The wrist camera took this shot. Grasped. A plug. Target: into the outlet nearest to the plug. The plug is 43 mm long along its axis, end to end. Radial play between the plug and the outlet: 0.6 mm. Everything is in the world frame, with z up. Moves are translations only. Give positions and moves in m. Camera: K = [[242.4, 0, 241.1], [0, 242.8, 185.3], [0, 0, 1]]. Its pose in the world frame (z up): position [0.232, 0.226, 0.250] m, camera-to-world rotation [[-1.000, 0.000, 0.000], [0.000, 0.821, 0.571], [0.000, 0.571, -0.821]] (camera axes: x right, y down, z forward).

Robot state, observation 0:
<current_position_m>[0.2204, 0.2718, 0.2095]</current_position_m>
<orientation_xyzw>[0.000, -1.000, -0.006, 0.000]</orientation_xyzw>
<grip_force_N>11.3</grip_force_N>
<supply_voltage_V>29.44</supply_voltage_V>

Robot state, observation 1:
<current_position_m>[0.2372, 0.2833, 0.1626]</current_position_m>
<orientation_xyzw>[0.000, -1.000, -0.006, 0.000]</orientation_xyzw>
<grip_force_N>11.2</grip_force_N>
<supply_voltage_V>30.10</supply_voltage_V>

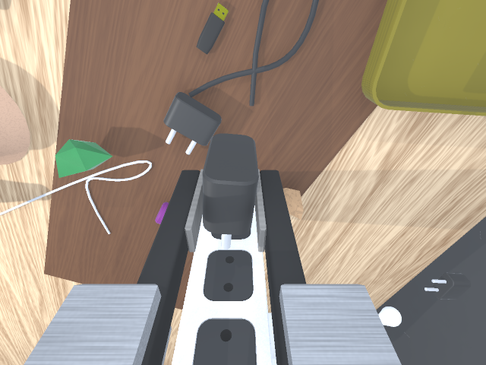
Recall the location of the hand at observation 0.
[0.2204, 0.2718, 0.2095]

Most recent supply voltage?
30.10 V

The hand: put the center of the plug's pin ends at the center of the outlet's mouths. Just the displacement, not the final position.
[0.0002, 0.0390, -0.0042]
